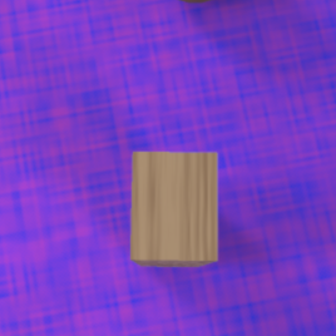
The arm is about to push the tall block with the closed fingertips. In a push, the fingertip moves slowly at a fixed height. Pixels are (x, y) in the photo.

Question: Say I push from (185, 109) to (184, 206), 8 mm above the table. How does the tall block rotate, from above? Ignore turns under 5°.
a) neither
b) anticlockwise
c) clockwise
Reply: c
